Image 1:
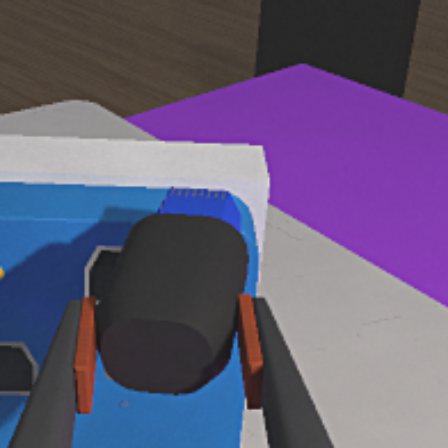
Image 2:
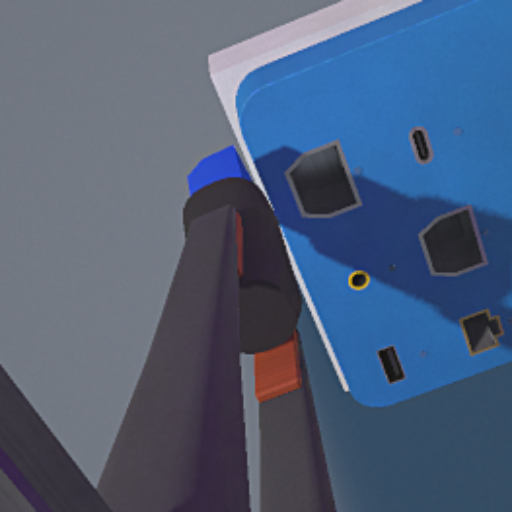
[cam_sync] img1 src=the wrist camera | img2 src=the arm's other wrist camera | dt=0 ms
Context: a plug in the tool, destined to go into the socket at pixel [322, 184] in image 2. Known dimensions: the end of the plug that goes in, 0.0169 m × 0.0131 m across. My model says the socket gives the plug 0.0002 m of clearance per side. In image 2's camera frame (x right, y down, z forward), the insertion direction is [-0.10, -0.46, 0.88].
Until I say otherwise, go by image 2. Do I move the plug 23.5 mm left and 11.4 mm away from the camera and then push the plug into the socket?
No. That move goes the wrong way. Swing the plug's rear end 10.1 degrees toward the camera, pivoting on its tip. Turn it 3.3 degrees clockwise, as seen from its rear end. Shift the plug 23.5 mm right and 11.4 mm away from the camera. Then guide it straight in.
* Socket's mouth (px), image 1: (127, 277)
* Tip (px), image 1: (199, 217)
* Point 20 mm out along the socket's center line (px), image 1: (125, 327)
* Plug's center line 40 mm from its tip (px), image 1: (165, 327)
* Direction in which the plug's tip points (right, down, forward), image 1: [0.14, -0.53, 0.83]
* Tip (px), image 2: (223, 183)
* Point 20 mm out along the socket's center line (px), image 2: (334, 216)
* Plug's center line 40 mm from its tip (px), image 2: (247, 289)
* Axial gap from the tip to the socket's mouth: 11.2 mm
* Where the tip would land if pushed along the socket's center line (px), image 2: (221, 166)
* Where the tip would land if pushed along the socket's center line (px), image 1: (197, 192)
